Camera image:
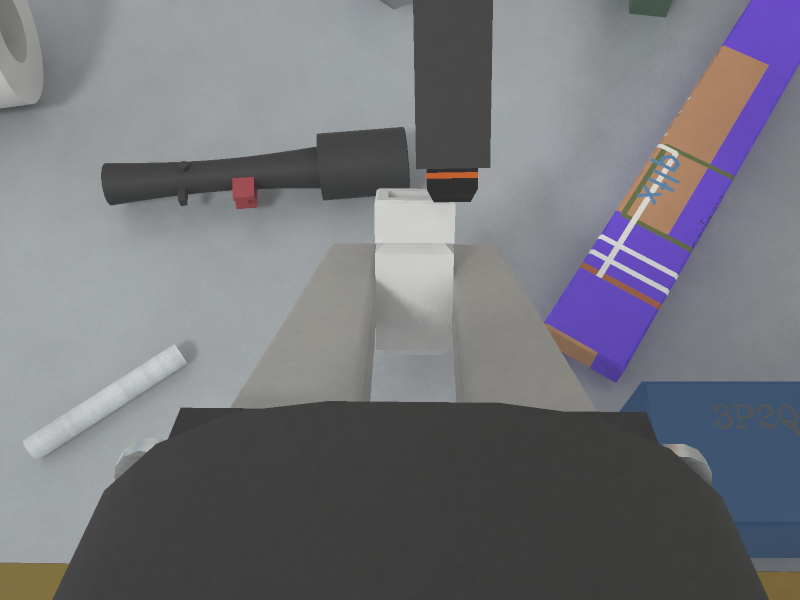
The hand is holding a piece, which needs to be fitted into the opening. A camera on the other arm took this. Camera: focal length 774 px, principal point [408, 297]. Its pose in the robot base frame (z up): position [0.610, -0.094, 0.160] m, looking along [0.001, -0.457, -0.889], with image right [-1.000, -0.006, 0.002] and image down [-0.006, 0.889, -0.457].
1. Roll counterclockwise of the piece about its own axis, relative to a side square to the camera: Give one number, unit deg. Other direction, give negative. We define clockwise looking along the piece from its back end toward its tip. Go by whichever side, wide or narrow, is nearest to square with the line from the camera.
2
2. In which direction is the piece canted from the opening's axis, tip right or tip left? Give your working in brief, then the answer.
Tip at [451, 200]
20 mm back along its center line: [451, 38]
If it were straight, that would be at [456, 38]
The difference has a component of 4.6 px left
At about 8.32 px/mm, that's 4.6 / 8.32 = 0.6 mm
Its back end leans asin(0.6 / 20) = 2° that way, so its tip points right
Answer: right
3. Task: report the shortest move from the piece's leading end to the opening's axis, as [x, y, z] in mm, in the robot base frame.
[4.8, -4.7, -3.9]
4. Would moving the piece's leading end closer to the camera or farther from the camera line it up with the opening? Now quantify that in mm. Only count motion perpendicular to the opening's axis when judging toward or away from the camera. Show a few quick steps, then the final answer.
Tip at [451, 200], opening at [415, 194]
Gap along the axis ≈ 0.9 mm
Pushed straight in, it lands at [451, 207]
Its miss has a component of 12.4 px closer to the camera
Scale that way ≈ 2.07 px/mm
Offset = 12.4 / 2.07 = 6.0 mm
Answer: farther, 6.0 mm
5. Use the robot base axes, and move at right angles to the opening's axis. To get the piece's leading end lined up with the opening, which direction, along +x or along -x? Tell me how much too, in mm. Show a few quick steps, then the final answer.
Move right ≈ -5.0 mm, along [-1.00, 0.02, 0.02]
Move farther from the camera ≈ 6.0 mm, along [-0.03, -0.77, -0.64]
x: -5.0 × -1.0 + 6.0 × -0.03 = 4.8 mm
Answer: +x, 4.8 mm
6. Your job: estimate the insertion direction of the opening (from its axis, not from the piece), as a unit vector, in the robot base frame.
[0.00, 0.64, -0.77]
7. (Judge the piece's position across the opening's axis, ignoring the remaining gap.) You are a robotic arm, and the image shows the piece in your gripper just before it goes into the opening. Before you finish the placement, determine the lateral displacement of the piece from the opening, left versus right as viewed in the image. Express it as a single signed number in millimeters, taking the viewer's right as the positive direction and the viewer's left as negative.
+5.0 mm
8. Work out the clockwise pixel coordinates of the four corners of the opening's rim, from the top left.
[388, 191], [441, 191], [442, 197], [387, 197]
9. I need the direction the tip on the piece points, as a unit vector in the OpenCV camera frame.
[0.02, 0.93, 0.36]
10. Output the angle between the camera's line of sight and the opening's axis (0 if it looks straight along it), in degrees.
74 degrees
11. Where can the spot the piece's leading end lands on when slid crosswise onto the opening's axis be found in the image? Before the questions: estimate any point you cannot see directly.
[415, 187]
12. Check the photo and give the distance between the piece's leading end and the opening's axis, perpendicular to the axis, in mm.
7.8 mm
